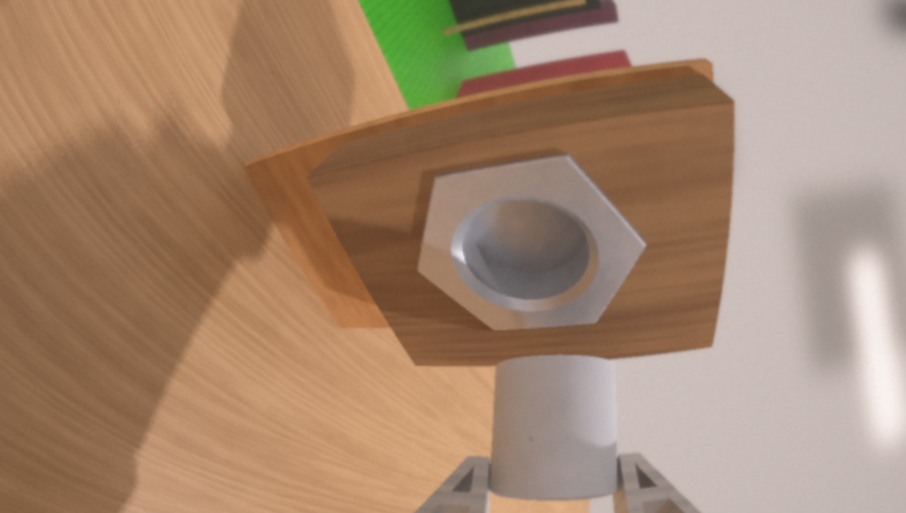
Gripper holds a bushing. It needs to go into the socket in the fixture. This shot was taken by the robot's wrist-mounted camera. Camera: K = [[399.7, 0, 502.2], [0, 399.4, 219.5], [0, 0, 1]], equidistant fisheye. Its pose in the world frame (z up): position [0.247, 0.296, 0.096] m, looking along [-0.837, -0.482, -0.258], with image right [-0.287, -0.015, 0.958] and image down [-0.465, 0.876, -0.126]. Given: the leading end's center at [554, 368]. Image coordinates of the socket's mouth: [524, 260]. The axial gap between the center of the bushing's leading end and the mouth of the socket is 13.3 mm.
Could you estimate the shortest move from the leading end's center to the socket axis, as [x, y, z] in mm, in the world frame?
[19.4, -10.0, -3.8]
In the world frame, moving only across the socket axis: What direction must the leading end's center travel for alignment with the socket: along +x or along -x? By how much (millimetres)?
+x, 19.4 mm
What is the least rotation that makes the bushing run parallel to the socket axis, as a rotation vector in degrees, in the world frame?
[0, 0, -23]
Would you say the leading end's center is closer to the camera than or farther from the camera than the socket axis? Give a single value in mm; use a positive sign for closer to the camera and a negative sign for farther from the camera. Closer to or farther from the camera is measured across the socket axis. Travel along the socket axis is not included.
-20.1
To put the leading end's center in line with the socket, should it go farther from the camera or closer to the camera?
Closer
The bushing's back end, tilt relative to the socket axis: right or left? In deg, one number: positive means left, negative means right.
-5
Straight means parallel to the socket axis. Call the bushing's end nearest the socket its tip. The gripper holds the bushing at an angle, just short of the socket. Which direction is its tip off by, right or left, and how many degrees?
Left, 5 degrees
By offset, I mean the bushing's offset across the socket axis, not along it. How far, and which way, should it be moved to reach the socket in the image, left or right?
9.3 mm left
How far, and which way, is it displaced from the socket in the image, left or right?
9.3 mm right
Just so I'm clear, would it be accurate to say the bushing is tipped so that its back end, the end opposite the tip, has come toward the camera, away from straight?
No
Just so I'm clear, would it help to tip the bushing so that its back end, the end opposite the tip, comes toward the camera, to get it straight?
Yes
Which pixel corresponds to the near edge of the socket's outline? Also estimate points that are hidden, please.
[526, 205]
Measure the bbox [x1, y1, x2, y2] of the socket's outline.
[460, 205, 589, 305]
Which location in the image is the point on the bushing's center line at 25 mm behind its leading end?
[553, 477]
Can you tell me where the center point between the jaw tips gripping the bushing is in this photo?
[553, 466]
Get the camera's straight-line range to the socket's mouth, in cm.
8.7 cm
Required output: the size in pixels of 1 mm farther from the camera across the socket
3.5
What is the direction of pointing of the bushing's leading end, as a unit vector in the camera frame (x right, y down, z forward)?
[0.04, -0.84, 0.54]
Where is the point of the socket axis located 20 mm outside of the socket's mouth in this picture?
[512, 331]
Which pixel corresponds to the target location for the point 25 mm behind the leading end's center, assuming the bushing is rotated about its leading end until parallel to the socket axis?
[545, 471]
